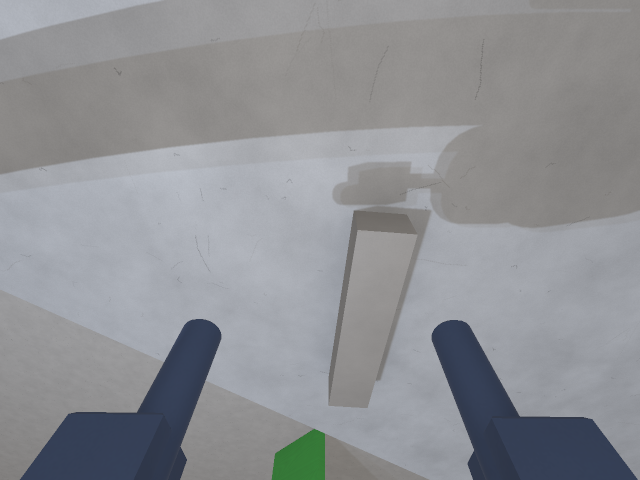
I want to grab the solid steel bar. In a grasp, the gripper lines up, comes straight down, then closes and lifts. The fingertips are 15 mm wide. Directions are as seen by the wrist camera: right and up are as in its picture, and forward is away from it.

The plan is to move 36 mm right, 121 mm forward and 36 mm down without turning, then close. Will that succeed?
Yes.

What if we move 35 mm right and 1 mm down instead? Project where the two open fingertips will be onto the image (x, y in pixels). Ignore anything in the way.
(315, 334) and (525, 335)
